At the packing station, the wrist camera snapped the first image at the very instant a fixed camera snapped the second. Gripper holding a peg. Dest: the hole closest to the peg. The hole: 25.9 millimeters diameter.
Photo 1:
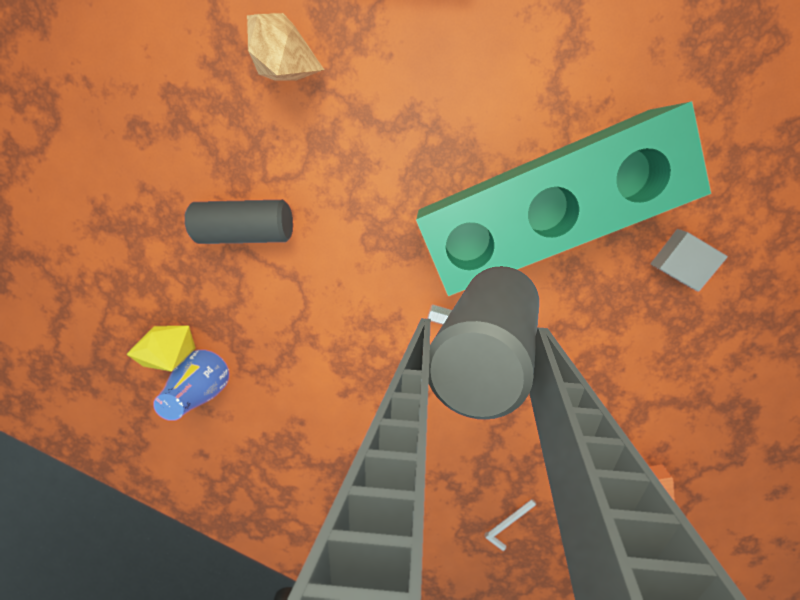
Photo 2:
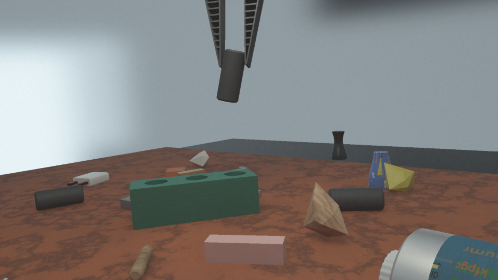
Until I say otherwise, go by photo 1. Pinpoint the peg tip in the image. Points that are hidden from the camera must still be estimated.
x=501, y=300

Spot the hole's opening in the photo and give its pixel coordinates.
x=469, y=246

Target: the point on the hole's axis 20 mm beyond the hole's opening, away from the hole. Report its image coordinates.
x=473, y=255

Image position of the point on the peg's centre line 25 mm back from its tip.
x=493, y=325

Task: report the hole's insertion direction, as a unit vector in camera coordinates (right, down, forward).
[0.05, -0.34, 0.94]

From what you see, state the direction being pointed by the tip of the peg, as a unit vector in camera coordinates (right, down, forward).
[0.29, -0.32, 0.90]

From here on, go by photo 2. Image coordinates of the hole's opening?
x=235, y=173

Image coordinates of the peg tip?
x=227, y=101

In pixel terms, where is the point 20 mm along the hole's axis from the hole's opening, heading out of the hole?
x=234, y=156

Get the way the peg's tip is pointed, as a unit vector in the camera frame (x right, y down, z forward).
[-0.18, 0.97, 0.16]

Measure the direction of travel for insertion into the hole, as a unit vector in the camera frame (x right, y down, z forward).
[0.06, 0.99, 0.12]

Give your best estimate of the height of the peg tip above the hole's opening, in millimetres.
85.6

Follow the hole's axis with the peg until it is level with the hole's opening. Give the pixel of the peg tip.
x=231, y=173

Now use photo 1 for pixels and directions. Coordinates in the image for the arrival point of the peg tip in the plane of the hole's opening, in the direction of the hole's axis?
x=478, y=249

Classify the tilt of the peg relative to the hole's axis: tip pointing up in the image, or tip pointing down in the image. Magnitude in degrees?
0.3° down

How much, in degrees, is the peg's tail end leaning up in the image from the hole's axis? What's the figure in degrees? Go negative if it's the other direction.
0.3

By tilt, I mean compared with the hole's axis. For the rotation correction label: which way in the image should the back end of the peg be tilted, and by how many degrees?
Right, 14.0°

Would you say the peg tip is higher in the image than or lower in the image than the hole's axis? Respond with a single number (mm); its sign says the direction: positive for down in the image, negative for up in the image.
1.4

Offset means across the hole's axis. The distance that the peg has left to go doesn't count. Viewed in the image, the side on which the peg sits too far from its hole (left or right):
Right

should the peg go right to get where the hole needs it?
no

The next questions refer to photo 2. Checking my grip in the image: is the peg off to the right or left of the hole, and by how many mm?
Left, 4.1 mm
